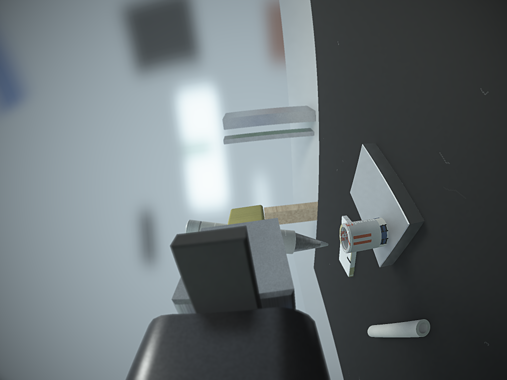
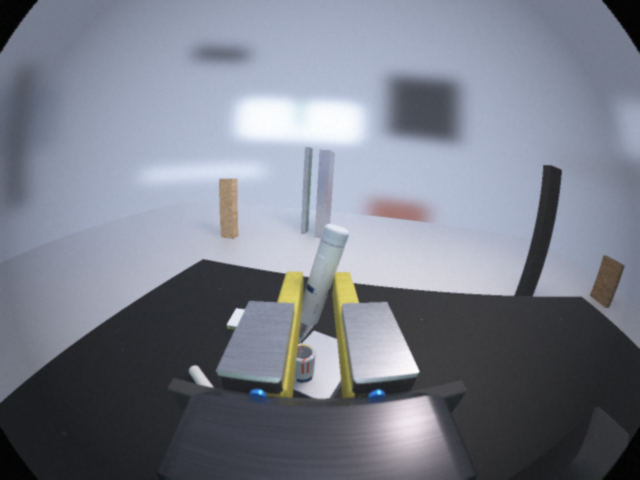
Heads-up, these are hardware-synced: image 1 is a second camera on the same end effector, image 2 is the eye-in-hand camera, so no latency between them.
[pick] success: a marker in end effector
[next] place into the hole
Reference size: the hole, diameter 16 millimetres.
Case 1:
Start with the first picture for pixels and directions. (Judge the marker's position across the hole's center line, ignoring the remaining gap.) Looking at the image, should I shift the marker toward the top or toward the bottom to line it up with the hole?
Shift it toward the top of the image.

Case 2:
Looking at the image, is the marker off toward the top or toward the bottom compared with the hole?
It's off toward the bottom of the image.

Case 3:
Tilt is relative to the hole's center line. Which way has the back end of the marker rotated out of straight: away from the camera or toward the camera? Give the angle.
Toward the camera, 7°

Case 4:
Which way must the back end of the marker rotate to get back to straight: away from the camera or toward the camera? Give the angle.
Away from the camera, 7°

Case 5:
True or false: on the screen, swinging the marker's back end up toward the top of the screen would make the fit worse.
True
